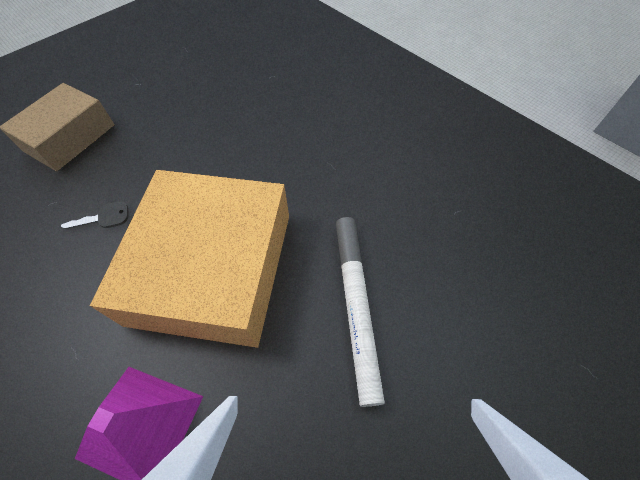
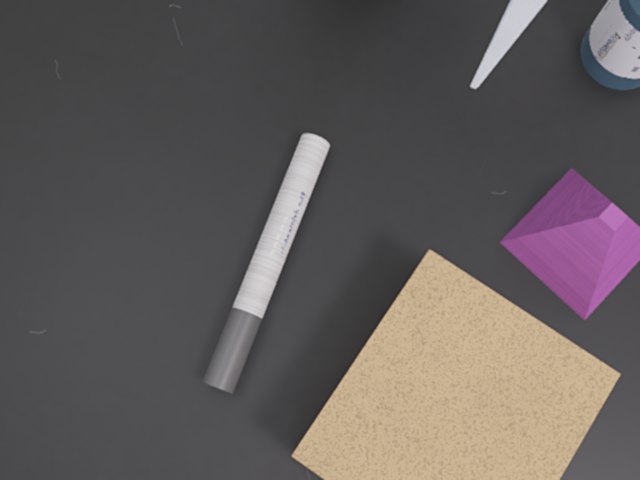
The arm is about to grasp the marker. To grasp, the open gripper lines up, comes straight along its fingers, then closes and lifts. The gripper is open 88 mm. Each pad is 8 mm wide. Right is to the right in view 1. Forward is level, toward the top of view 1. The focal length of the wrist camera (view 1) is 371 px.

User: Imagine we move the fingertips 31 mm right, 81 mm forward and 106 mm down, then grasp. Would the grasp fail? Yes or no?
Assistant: No
